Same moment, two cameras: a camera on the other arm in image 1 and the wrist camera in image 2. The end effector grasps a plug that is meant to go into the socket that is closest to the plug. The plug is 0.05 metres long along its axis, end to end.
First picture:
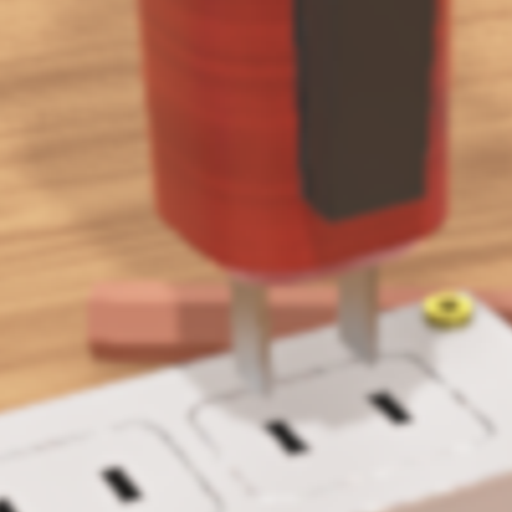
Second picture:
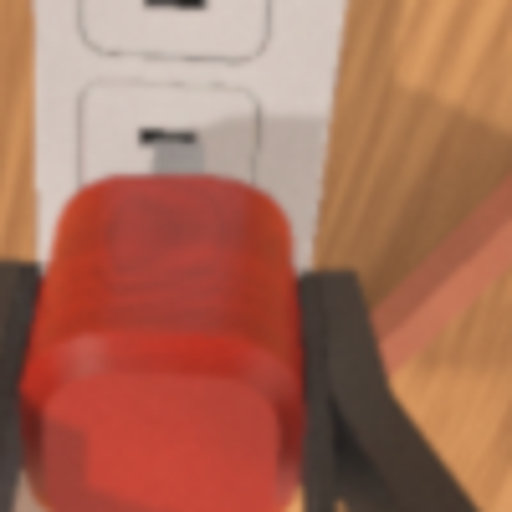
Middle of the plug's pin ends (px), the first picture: (307, 369)
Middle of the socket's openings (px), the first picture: (338, 422)
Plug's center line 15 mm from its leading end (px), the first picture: (301, 241)
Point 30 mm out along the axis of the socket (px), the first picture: (331, 164)
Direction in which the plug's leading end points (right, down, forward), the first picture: [0.04, 0.79, 0.61]
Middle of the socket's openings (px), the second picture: (166, 181)
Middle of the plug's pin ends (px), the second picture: (179, 190)
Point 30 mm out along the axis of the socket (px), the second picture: (154, 318)
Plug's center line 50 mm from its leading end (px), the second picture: (160, 463)
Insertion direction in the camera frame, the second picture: [0.04, -0.59, 0.81]
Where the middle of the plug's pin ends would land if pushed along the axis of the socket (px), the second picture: (180, 164)
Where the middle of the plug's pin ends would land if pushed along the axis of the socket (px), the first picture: (309, 421)
